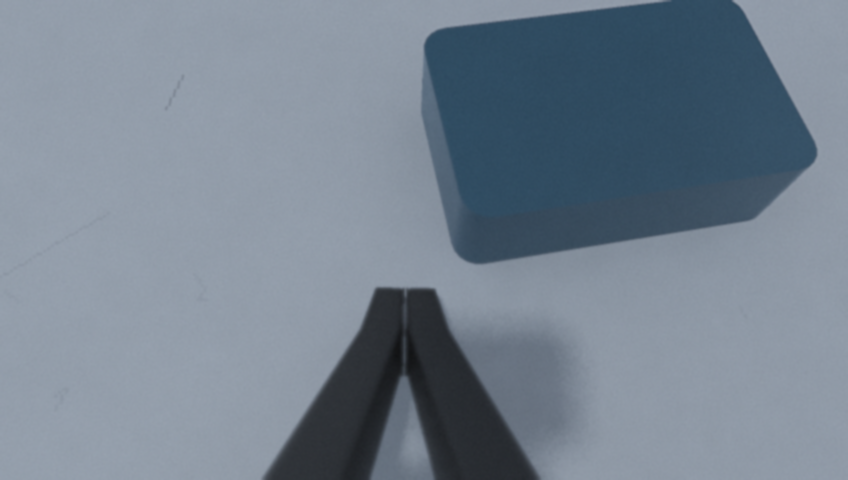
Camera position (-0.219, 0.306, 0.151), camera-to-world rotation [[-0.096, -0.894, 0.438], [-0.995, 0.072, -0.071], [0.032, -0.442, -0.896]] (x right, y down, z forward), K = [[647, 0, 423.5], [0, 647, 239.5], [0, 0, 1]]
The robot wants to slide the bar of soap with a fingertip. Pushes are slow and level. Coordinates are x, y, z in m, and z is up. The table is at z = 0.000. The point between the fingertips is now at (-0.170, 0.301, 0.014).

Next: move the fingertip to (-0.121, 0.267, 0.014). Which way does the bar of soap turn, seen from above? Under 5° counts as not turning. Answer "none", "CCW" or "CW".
CW

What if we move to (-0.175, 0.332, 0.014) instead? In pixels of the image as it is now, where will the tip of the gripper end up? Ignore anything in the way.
(267, 345)
